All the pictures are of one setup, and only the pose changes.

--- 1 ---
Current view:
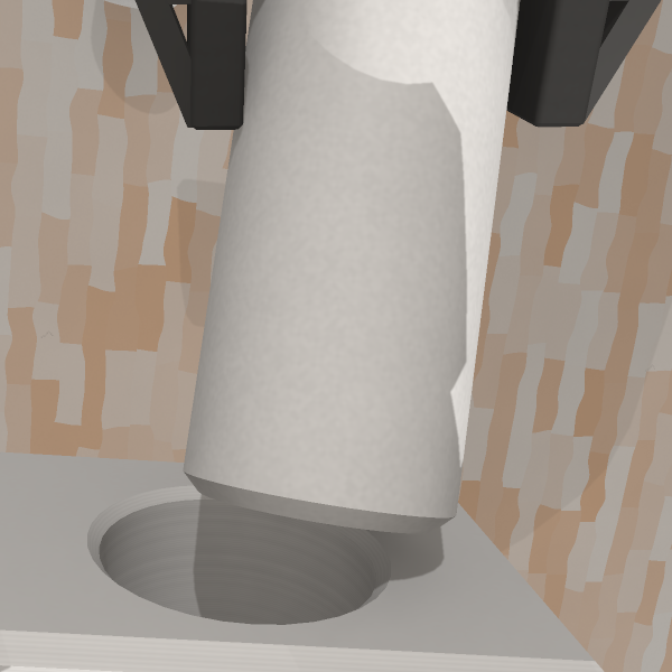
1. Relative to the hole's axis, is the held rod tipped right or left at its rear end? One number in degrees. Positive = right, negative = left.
2

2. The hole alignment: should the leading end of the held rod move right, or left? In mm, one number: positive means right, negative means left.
-8.0

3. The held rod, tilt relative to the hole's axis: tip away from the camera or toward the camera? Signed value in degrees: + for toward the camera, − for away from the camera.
17
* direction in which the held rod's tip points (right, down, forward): [-0.15, 0.99, -0.08]
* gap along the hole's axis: 5.2 mm

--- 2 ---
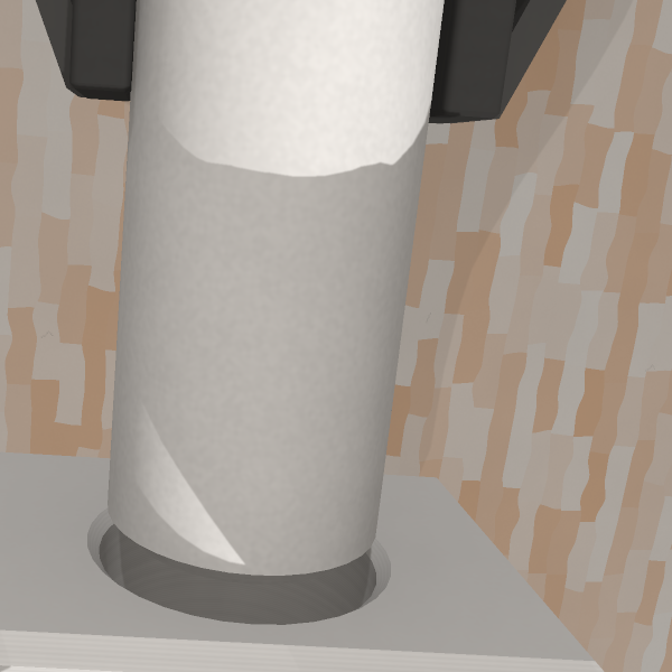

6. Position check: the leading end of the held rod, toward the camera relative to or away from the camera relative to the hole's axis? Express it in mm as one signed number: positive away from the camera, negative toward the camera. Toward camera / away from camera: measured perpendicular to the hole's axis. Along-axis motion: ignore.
0.0

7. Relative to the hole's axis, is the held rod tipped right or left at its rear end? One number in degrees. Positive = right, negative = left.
0

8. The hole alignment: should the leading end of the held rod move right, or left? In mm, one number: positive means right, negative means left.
0.0

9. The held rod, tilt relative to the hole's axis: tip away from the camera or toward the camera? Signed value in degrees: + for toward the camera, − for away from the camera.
0
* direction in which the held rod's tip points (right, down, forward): [-0.07, 0.98, 0.21]
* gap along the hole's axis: 1.9 mm

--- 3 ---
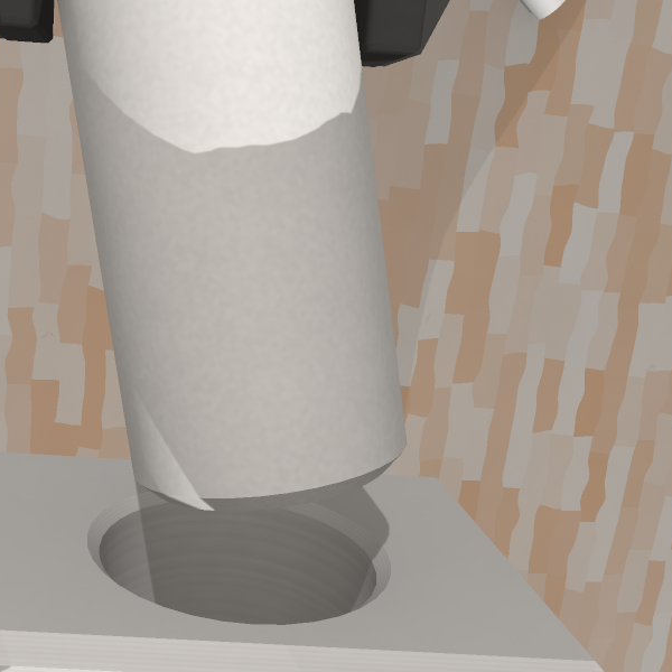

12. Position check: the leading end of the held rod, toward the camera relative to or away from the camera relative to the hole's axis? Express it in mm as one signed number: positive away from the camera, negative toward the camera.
-0.3

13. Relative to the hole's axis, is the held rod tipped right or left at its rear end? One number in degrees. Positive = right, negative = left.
-13

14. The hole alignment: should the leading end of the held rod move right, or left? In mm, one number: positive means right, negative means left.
-2.8

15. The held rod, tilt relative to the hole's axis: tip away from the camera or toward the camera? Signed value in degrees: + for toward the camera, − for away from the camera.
3
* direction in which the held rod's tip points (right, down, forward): [0.15, 0.98, 0.12]
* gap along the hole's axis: 9.3 mm

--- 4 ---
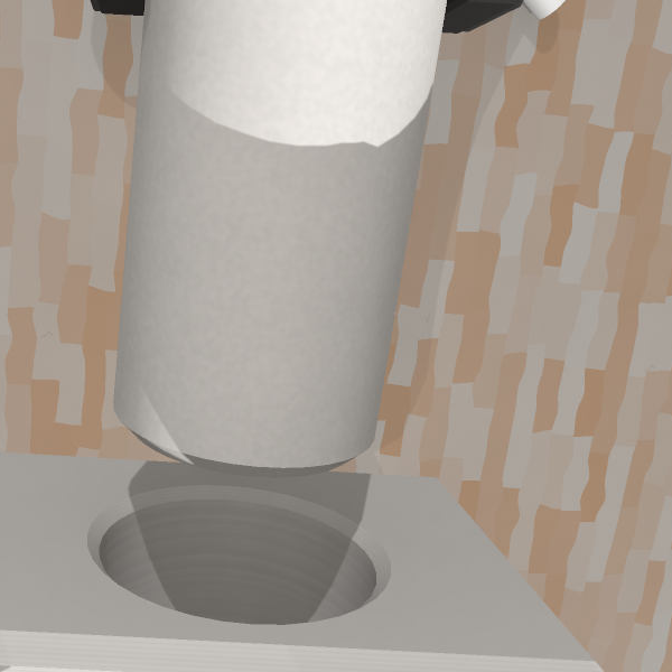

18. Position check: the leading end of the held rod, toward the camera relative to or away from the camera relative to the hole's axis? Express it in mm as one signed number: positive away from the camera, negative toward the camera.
4.4

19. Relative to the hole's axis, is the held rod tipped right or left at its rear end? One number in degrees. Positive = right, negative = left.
2

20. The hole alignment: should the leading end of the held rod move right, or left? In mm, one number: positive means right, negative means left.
0.8

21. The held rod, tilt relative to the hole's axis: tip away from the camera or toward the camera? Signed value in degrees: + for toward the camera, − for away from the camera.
-3
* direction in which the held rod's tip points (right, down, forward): [-0.09, 0.96, 0.26]
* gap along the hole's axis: 12.0 mm

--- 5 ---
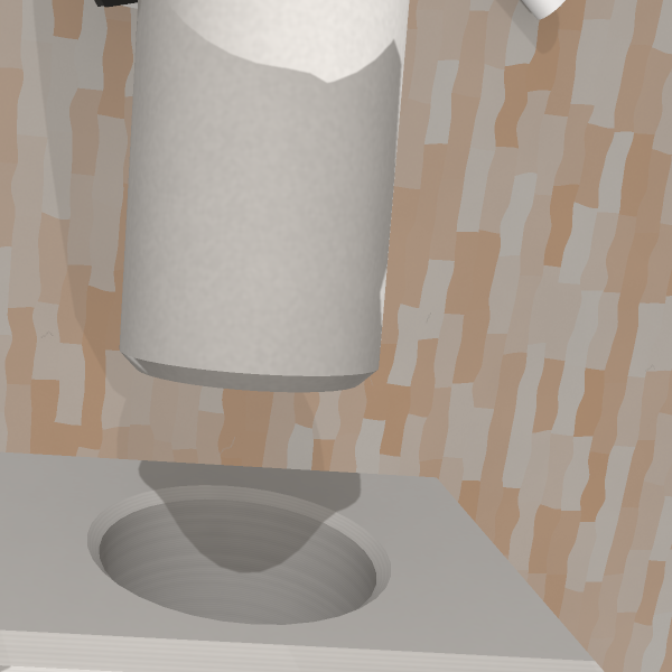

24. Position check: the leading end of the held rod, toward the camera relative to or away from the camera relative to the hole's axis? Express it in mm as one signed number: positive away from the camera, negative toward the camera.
6.6

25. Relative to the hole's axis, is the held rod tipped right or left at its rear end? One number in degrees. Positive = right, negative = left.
-1

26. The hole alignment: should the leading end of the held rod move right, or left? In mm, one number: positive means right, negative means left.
0.7

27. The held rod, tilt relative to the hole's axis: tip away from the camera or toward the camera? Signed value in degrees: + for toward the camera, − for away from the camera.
6
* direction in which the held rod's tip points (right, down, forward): [-0.06, 0.99, 0.10]
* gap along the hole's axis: 18.2 mm

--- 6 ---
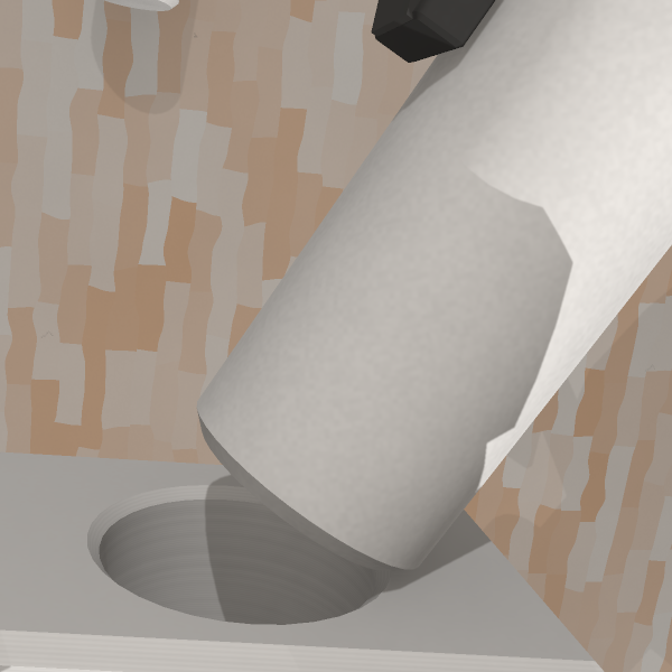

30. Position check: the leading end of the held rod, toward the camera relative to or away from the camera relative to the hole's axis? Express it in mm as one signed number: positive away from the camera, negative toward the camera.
1.5

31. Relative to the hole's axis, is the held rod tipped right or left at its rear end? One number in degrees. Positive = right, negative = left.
29

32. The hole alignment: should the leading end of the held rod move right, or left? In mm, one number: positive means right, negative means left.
-6.1
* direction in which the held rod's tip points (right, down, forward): [-0.55, 0.82, 0.18]
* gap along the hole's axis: 6.5 mm

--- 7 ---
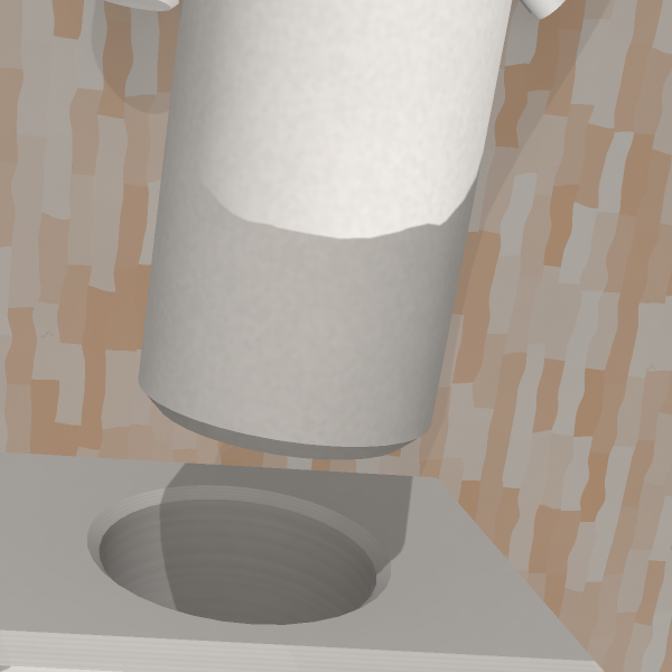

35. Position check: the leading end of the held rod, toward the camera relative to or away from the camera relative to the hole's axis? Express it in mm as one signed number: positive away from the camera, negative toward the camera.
-4.4

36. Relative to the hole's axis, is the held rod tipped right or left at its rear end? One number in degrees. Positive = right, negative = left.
3

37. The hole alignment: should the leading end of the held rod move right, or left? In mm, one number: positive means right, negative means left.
-3.2

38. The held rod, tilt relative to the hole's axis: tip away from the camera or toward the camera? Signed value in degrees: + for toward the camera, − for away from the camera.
0
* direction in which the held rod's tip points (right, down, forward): [-0.12, 0.97, 0.21]
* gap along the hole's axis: 17.0 mm

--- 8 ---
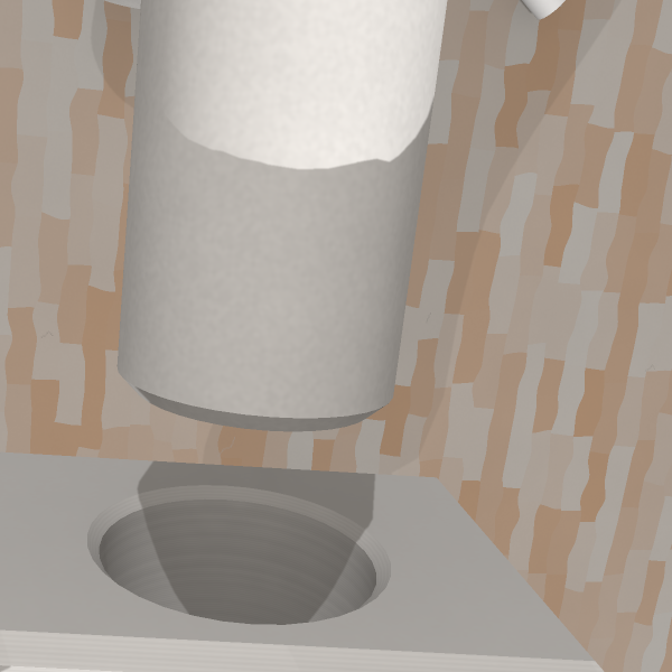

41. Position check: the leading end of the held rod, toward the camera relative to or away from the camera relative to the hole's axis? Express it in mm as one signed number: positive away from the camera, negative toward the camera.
0.7

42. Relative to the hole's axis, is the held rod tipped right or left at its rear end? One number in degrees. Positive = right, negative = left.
0

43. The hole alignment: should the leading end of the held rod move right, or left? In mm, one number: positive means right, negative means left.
-0.1

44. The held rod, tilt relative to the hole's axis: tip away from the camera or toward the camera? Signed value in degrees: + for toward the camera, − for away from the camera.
0
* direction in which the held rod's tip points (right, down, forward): [-0.08, 0.97, 0.21]
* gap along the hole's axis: 17.5 mm
